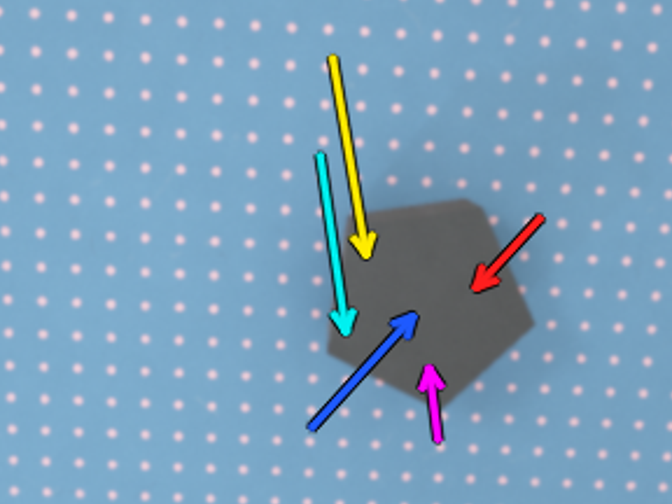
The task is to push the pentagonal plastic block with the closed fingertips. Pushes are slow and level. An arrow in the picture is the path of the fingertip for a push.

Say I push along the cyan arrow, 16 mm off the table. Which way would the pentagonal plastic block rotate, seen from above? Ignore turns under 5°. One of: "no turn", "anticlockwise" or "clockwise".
anticlockwise
